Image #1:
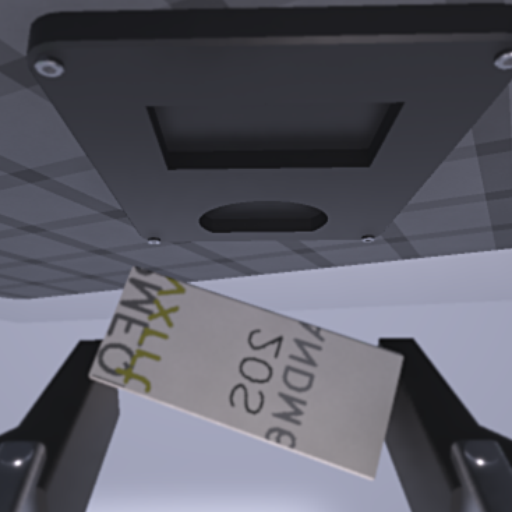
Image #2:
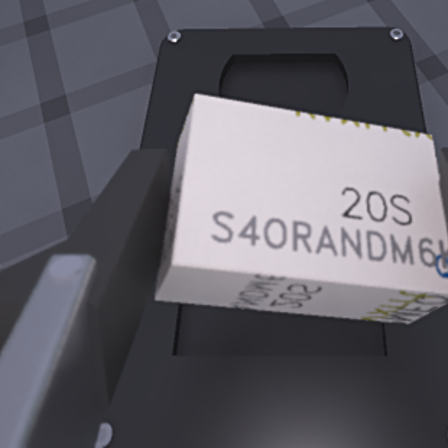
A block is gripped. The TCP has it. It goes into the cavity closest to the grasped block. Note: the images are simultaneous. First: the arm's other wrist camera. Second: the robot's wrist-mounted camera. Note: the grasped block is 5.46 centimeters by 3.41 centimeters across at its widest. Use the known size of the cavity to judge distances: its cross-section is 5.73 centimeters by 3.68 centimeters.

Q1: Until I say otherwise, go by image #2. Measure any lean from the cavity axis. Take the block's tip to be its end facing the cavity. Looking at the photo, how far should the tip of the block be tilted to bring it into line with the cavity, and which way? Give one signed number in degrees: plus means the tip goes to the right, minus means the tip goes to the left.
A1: 19°

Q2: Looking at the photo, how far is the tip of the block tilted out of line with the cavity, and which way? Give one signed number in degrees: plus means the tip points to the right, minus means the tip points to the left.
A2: -19°

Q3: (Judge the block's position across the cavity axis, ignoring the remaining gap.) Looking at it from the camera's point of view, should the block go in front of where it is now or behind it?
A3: behind

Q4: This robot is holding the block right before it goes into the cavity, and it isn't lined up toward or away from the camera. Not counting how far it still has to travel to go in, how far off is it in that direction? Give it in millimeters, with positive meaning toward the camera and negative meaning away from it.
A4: +2.7 mm

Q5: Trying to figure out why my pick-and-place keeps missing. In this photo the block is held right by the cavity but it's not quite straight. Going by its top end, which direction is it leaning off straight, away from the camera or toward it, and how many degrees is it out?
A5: Toward the camera, 3°

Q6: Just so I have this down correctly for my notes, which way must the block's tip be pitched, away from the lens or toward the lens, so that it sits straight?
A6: Toward

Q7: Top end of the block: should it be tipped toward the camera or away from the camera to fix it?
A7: away

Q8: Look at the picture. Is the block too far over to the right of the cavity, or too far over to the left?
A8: right

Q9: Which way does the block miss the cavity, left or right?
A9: right

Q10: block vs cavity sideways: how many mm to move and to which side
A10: 3.1 mm, left
